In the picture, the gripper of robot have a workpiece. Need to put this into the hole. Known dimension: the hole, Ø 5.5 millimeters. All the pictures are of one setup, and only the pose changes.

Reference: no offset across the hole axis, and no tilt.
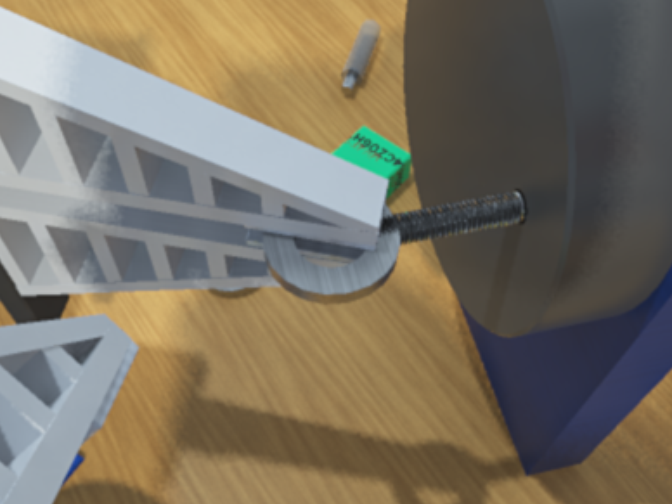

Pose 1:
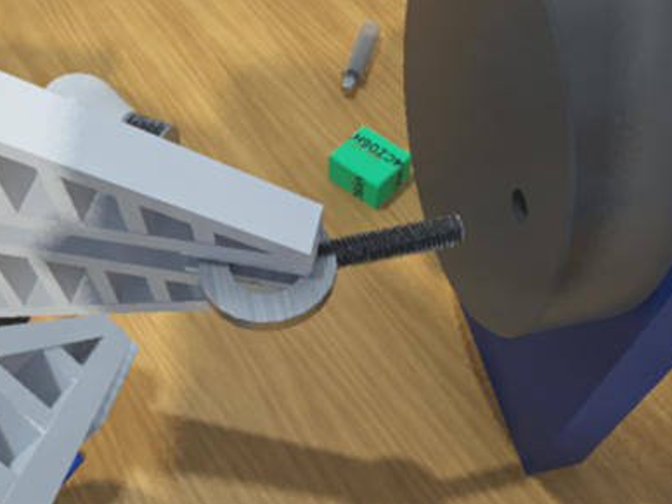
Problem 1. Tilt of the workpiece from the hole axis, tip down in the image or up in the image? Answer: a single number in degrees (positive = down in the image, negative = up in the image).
-1

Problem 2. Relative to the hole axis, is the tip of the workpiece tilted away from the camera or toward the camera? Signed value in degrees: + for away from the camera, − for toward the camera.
-1

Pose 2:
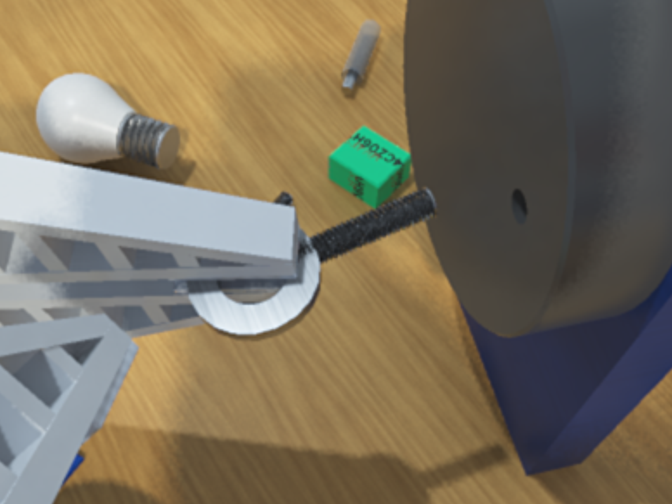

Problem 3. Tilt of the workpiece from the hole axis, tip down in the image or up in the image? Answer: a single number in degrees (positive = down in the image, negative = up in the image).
-12

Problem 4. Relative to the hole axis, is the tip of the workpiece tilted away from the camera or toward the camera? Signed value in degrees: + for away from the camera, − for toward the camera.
-1

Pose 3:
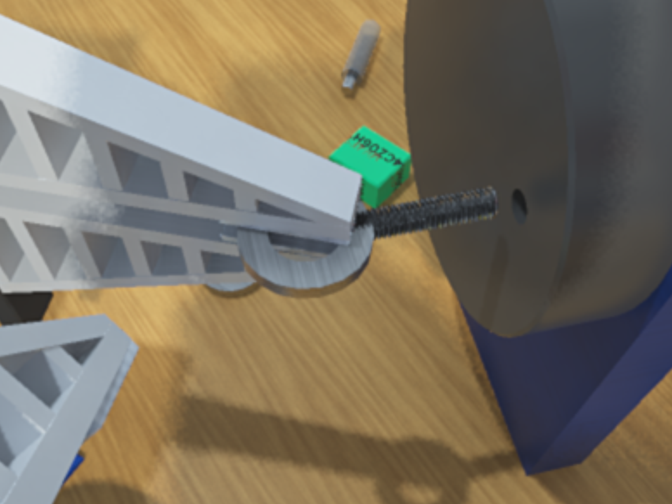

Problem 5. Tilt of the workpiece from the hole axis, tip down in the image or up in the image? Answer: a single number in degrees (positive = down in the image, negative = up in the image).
0

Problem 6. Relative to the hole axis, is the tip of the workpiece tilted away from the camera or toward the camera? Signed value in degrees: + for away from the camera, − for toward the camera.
0

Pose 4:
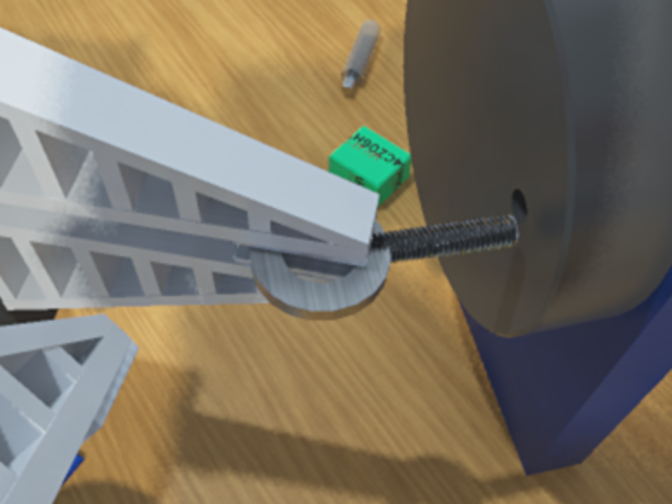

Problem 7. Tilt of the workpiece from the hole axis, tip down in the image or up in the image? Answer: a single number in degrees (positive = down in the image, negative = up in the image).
3

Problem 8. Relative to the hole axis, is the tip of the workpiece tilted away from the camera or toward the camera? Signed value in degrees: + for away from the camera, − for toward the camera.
0

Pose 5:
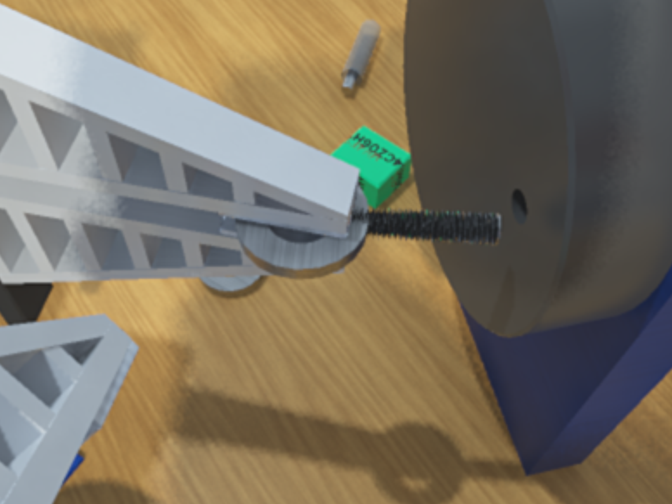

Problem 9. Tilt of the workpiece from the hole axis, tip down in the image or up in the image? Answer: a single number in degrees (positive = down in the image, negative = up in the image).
14

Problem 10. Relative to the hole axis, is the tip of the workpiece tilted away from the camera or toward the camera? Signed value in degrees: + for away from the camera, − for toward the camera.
-11

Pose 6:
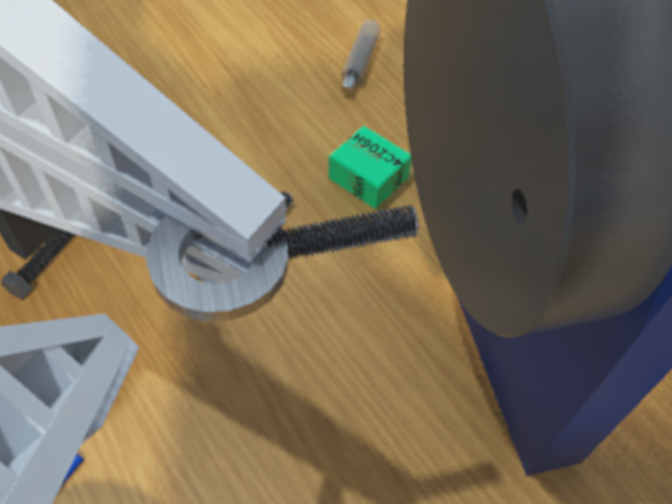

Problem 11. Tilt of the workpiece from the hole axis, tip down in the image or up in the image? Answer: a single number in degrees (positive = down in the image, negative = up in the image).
0

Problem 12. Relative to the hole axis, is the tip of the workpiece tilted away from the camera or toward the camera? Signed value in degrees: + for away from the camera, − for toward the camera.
0

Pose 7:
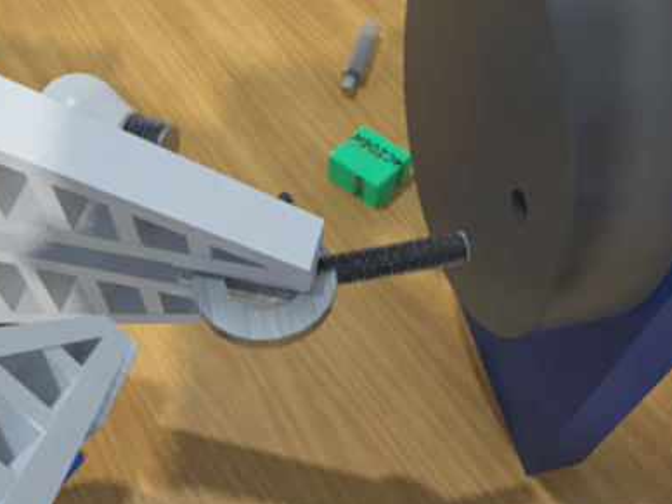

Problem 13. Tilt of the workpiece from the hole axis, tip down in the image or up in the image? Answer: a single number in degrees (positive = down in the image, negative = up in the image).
1

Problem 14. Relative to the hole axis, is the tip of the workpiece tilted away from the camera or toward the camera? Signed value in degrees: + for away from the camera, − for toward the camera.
-1
